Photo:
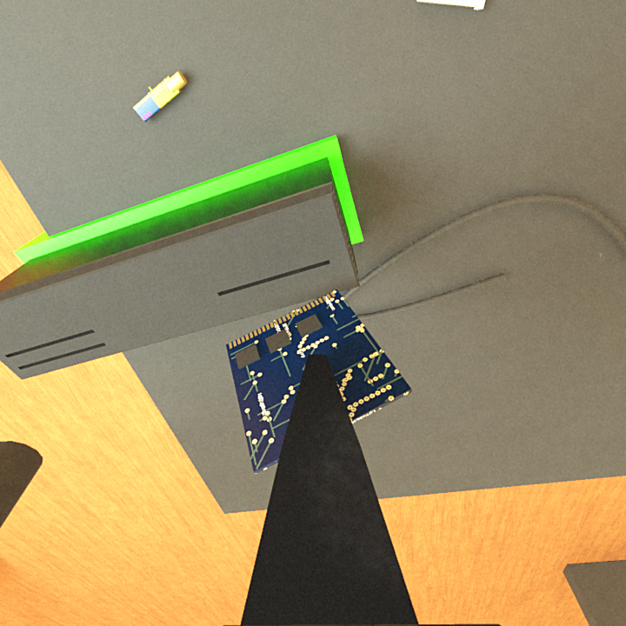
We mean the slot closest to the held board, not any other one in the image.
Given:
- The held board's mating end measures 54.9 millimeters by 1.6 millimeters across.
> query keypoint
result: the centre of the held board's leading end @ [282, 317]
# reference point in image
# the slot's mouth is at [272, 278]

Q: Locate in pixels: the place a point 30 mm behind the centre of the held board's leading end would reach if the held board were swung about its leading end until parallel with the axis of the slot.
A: [277, 364]
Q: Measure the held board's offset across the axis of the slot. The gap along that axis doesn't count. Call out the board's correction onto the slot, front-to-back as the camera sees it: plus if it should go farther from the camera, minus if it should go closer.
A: -10.3 mm
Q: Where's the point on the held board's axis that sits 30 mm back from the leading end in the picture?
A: [302, 361]
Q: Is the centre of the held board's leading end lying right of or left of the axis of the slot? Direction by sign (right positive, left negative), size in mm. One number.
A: +6.9
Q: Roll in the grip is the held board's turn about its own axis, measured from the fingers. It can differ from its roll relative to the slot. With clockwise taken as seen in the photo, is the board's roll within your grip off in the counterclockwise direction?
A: Yes
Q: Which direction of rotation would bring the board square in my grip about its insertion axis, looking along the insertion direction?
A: Clockwise
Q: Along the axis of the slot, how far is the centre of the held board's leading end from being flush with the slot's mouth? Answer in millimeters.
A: 15.2 mm
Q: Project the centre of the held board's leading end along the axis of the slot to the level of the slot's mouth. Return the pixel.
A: [284, 299]
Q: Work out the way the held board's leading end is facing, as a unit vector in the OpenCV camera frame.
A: [-0.32, -0.55, 0.77]
